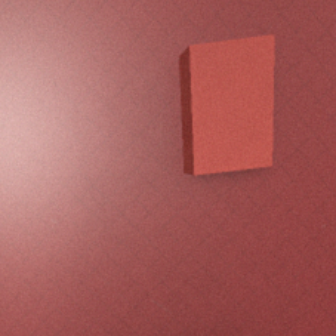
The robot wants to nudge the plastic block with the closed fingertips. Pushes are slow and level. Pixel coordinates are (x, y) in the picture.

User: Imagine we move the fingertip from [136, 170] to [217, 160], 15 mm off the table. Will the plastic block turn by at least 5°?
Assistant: Yes

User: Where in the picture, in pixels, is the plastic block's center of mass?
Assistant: [224, 110]

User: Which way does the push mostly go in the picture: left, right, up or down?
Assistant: right
